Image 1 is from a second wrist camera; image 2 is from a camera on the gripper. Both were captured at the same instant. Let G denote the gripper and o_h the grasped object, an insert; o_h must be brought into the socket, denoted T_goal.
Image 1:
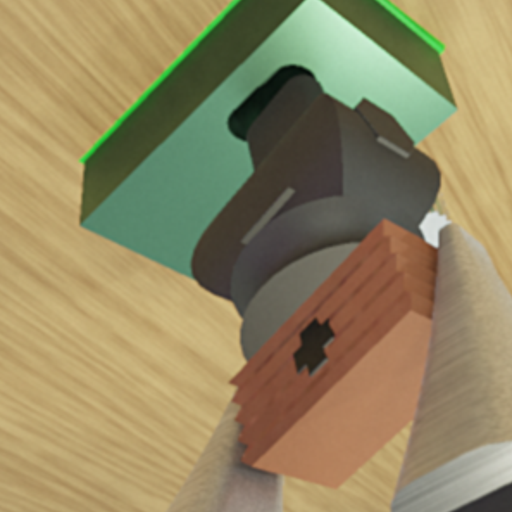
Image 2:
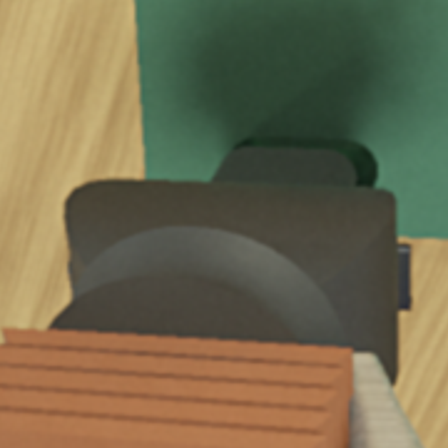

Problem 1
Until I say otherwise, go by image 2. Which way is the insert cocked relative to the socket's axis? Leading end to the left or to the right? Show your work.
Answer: Leading end at (288, 172)
50 mm back along its center line: (187, 389)
If it were straight, that would be at (243, 396)
The difference has a component of 56.3 px to the left
At about 10.17 px/mm, that's 56.3 / 10.17 = 5.5 mm
Its back end leans asin(5.5 / 50) = 6° that way, so its leading end points to the right
=> right
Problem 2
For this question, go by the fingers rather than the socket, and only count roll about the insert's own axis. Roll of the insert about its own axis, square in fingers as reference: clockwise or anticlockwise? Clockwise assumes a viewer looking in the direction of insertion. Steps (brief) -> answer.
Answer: Across its leading end, its midline runs from (225, 170) to (353, 174)
Square in the fingers, that would run from (225, 166) to (353, 178)
So it's rolled about 3° anticlockwise
=> anticlockwise
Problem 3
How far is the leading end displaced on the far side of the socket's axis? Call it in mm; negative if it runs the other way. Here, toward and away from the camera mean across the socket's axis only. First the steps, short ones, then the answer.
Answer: Image 2: leading end at (288, 172), socket at (302, 169)
Image 1: leading end at (284, 113), socket at (272, 104)
Let g be the gap along the axis, d the offset away from image 2's camera, and s the offset to the right in image 2
s ≈ -1.7 mm
In image 2 it looks 0.7 mm out along the axis: 0.44 g + 0.9 d + 0.01 s = 0.7
In image 1 it looks 1.7 mm out along the axis: 0.61 g - 0.65 d + 0.44 s = 1.7
Solving: g = 3.2 mm, d = -0.8 mm
=> -0.8
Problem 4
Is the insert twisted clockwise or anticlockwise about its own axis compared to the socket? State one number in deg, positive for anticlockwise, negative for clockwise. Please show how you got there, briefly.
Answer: Across its leading end, its midline runs from (225, 170) to (353, 174)
Matched to the socket, that would run from (225, 166) to (353, 178)
So it's rolled about 3° anticlockwise
=> 3
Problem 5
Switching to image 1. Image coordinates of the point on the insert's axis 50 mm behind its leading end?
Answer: (341, 309)
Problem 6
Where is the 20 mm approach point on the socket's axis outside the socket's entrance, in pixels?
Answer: (281, 179)
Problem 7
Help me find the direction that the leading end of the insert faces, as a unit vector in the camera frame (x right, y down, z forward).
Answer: [-0.28, -0.67, 0.69]
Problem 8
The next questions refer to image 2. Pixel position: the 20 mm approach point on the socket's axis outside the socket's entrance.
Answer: (289, 243)
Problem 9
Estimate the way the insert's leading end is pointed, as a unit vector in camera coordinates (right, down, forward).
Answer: [0.20, -0.52, 0.83]
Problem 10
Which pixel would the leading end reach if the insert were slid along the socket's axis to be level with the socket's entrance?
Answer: (290, 161)
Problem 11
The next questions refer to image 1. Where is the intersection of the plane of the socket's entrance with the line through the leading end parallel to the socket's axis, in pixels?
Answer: (282, 102)
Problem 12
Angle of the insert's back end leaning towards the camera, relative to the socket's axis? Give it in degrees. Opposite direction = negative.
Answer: 4
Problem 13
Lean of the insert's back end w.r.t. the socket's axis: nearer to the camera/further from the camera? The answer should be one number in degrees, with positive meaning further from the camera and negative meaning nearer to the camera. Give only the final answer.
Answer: -4
